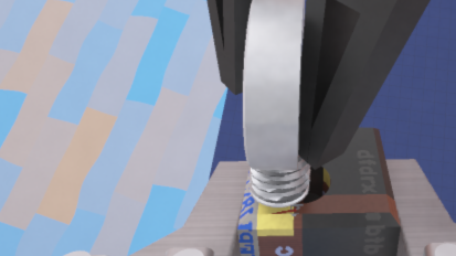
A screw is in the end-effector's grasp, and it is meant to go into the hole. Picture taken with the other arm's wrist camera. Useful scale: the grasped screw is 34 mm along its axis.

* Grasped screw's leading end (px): [279, 188]
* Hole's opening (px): [300, 181]
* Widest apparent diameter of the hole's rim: 60 px
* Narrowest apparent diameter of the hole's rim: 43 px
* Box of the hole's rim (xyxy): [270, 160, 330, 203]
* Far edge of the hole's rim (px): [299, 160]
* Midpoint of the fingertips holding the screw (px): [277, 114]
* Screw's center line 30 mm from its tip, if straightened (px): [269, 19]
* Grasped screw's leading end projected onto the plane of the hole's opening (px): [279, 195]
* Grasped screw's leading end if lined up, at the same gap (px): [300, 174]
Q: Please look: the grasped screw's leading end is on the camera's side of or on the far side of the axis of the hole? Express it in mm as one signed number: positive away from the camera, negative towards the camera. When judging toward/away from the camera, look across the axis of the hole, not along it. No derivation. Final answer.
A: -2.9
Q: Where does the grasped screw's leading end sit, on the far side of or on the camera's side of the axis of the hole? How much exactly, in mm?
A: Camera's side, 2.9 mm
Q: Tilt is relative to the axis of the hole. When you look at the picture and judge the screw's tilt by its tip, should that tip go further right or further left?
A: The tip should go further right.
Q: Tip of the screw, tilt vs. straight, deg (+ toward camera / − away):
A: 5.8°
